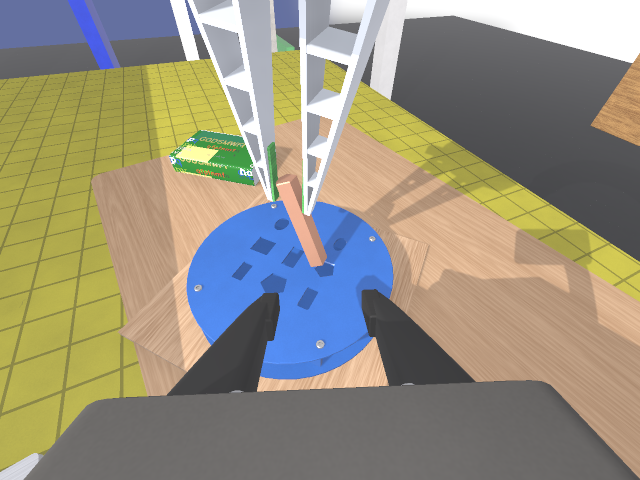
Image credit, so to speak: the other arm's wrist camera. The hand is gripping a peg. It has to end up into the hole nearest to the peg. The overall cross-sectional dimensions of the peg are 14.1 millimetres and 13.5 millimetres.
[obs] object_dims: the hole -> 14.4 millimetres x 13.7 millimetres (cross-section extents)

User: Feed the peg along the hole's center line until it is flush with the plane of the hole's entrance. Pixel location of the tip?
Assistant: (317, 266)

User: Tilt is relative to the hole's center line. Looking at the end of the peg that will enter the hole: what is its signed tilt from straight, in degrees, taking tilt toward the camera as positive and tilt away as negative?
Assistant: 10°

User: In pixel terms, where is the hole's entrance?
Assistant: (325, 268)

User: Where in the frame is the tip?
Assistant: (317, 261)

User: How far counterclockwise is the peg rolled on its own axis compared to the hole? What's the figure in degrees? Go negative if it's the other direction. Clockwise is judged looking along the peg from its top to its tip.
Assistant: -15

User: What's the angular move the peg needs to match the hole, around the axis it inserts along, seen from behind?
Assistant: 15 degrees counterclockwise

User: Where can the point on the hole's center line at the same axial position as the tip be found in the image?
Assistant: (325, 263)

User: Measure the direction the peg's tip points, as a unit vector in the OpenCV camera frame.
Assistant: [0.28, 0.78, 0.57]

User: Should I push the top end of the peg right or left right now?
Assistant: Right

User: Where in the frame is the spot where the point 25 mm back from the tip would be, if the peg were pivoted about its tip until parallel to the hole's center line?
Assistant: (318, 237)

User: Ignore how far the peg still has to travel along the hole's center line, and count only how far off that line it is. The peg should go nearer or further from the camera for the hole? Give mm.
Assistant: Nearer, 2 mm.

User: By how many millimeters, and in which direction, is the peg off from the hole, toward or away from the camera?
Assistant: 2 mm away from the camera
